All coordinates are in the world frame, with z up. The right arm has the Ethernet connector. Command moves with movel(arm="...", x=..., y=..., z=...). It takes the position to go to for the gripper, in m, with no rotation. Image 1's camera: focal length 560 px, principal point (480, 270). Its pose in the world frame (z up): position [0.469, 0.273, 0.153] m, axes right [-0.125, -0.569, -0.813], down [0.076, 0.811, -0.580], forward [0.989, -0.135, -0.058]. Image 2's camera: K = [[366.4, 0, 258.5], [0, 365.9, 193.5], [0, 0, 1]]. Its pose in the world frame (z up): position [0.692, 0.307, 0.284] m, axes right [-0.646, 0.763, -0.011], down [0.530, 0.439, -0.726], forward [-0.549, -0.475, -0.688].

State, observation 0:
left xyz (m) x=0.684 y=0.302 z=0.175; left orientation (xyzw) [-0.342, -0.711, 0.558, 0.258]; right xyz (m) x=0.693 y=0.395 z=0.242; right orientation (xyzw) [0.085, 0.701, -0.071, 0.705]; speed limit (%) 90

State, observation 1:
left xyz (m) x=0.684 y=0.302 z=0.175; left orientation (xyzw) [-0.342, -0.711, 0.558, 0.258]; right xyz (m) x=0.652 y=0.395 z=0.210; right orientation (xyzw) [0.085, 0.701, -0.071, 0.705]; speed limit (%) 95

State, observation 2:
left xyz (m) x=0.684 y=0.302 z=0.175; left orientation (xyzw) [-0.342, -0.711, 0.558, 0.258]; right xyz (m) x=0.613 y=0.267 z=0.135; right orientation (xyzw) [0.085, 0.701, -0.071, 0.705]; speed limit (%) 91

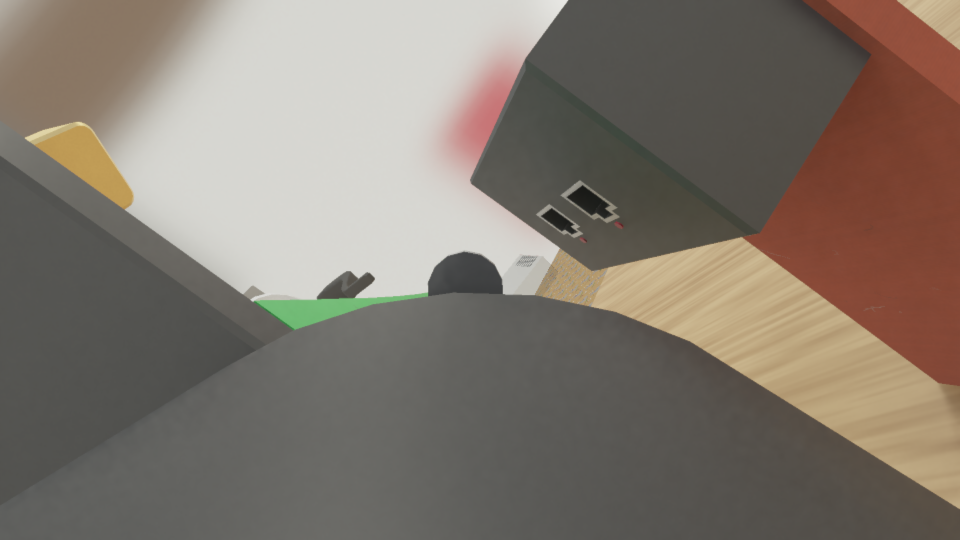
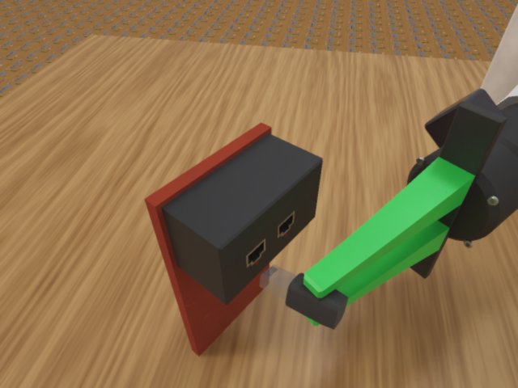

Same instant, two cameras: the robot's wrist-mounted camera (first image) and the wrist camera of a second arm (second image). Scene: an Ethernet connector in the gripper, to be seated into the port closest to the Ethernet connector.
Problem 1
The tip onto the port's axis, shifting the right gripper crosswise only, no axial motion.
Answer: movel(arm="right", x=0.608, y=0.267, z=0.138)

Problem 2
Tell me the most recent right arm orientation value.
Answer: [0.085, 0.701, -0.071, 0.705]
